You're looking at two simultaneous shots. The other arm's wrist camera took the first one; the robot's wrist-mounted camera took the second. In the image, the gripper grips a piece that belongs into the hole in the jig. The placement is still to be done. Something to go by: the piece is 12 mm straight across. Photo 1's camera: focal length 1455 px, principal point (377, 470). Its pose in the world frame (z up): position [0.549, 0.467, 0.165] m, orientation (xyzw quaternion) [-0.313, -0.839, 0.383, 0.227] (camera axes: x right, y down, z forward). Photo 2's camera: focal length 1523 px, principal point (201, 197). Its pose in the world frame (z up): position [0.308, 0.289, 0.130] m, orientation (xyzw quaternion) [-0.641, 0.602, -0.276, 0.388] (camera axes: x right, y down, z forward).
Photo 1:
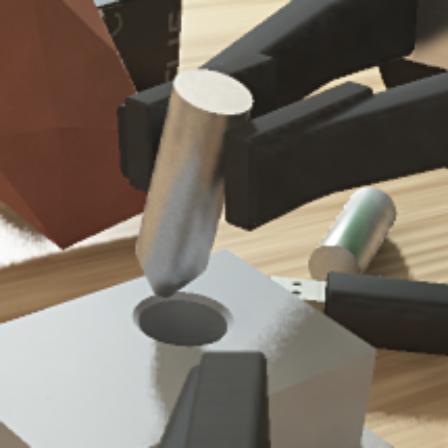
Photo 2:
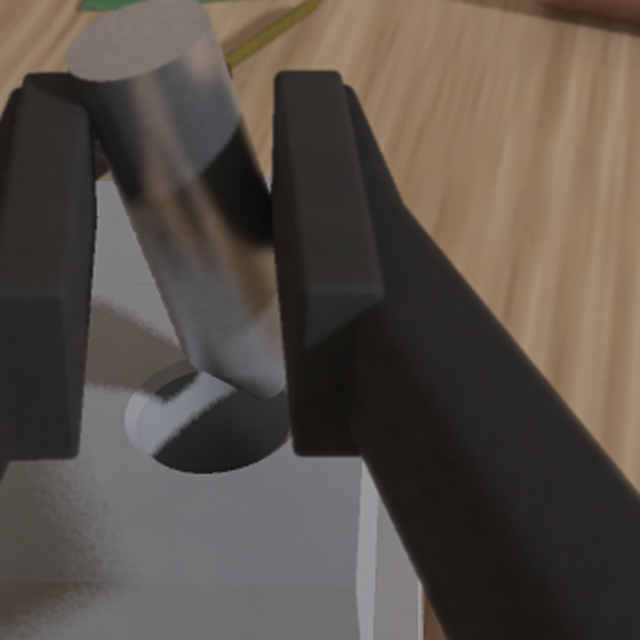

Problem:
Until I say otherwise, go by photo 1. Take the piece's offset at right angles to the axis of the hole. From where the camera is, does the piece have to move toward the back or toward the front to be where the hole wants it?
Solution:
front
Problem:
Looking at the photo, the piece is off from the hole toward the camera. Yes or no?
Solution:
No
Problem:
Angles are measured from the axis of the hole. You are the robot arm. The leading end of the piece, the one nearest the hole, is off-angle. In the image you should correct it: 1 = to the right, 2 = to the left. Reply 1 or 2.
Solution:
1
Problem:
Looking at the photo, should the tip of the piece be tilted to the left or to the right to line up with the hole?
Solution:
To the right.
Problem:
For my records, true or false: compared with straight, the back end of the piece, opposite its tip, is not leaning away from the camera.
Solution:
True
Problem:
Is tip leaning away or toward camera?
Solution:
away
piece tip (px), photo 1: (162, 290)
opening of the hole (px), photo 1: (183, 318)
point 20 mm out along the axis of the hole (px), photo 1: (191, 210)
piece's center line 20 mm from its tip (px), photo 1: (188, 191)
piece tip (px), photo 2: (266, 385)
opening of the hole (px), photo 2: (213, 410)
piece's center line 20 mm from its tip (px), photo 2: (203, 216)
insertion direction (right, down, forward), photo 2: [0.11, 0.83, 0.55]
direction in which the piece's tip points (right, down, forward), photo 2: [0.29, 0.78, 0.55]
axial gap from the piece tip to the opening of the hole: 2.7 mm
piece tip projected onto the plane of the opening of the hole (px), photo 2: (269, 407)
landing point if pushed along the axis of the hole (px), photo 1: (161, 304)
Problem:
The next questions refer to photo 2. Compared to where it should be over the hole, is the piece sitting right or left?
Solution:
right
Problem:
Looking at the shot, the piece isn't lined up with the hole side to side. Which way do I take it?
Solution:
Left
